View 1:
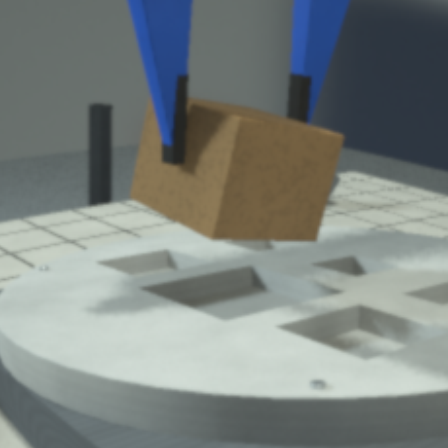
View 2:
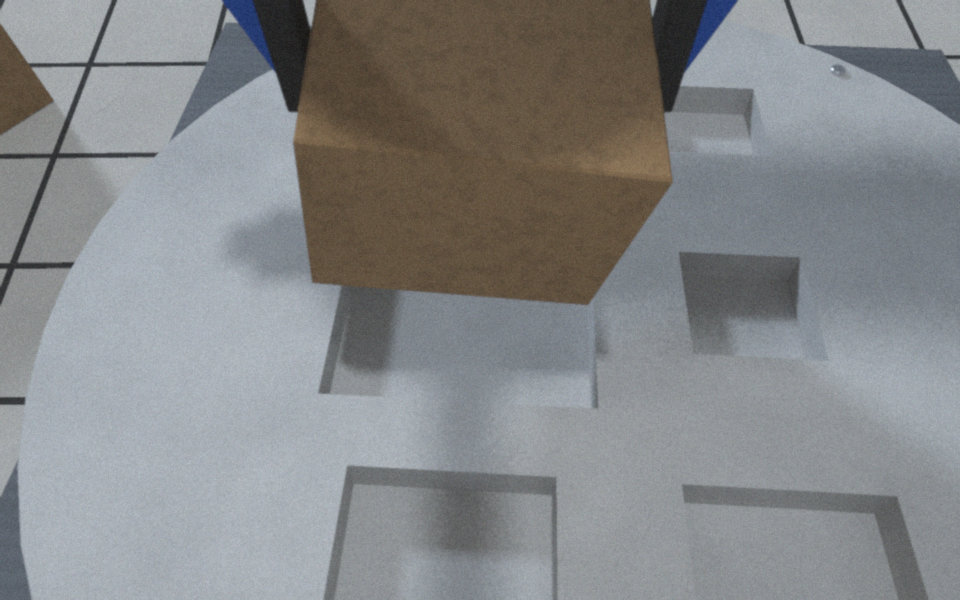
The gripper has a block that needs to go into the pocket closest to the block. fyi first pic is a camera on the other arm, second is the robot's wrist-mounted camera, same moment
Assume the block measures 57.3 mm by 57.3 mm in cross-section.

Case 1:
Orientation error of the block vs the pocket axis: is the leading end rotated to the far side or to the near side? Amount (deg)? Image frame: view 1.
far side, 3 deg

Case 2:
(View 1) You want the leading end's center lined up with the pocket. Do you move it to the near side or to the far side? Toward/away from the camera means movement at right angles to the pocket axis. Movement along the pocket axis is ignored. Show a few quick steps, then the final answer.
View 1: leading end at (222, 219), pocket at (240, 289)
View 2: leading end at (457, 180), pocket at (466, 289)
Let g be the gap along the axis, d the offset away from view 1's camera, and s the offset to the right in view 1
s ≈ -6.9 mm
In view 1 it looks 29.5 mm out along the axis: 0.97 g + 0.26 d = 29.5
In view 2 it looks -1.8 mm across the axis (right is positive): 0.66 d + 0.75 s = -1.8
Solving: g = 29.0 mm, d = 5.1 mm
Final answer: near side

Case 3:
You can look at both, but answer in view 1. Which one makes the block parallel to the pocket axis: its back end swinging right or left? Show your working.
Leading end at (222, 219)
30 mm back along its center line: (238, 150)
If it were straight, that would be at (221, 148)
The difference has a component of 17.1 px right
At about 2.44 px/mm, that's 17.1 / 2.44 = 7.0 mm
Its back end leans asin(7.0 / 30) = 13° that way, so its leading end points left
Final answer: left

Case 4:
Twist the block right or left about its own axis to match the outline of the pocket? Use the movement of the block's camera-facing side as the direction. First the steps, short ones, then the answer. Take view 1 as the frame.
Across its leading end, its midline runs from (167, 218) to (271, 221)
Matched to the pocket, that would run from (165, 217) to (273, 222)
So it's rolled about 3° right
Final answer: left

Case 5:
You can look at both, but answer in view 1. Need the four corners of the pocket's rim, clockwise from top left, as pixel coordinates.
(137, 287), (251, 265), (346, 291), (224, 321)

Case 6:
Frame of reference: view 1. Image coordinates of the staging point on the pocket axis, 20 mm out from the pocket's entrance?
(239, 242)

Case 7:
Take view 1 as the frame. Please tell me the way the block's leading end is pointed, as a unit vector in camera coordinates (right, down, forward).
[-0.22, 0.89, 0.40]

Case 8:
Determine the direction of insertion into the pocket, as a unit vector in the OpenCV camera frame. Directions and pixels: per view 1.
[0.01, 0.93, 0.37]

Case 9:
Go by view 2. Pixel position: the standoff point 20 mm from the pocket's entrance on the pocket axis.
(466, 236)

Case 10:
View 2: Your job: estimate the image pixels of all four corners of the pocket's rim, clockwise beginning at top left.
(361, 193), (588, 204), (598, 408), (317, 393)

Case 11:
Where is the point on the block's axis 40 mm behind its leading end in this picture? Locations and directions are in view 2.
(485, 48)

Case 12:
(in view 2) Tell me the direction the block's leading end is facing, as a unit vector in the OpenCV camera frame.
[-0.15, 0.42, 0.89]

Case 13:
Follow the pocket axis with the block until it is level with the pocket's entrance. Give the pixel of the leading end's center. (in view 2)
(459, 263)

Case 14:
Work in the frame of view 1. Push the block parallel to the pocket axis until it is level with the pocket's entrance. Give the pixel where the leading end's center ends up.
(223, 286)

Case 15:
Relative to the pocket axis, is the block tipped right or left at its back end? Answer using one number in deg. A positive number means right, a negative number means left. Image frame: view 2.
8

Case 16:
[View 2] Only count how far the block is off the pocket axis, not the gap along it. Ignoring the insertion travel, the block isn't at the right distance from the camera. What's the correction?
Bring it closer to the camera.

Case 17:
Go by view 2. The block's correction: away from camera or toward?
Toward the camera.
